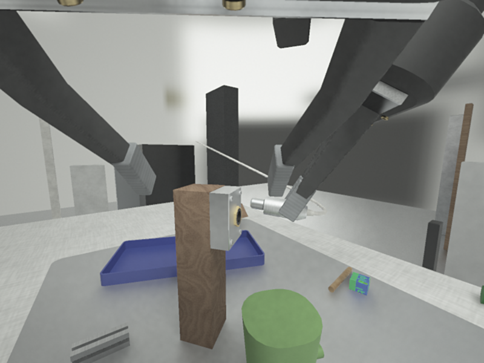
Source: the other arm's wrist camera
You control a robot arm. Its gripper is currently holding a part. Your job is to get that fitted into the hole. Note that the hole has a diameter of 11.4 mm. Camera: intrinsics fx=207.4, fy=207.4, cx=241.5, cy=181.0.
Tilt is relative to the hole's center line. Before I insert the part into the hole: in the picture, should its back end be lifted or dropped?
Lifted
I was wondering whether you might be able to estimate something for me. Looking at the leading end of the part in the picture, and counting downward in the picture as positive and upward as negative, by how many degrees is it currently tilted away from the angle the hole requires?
-6°
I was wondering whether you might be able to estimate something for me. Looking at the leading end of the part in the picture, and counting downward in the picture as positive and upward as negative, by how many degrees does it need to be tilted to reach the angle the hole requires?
+6°
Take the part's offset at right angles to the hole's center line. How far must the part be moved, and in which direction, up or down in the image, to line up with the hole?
14 mm down
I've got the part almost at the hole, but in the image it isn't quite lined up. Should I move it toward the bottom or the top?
bottom
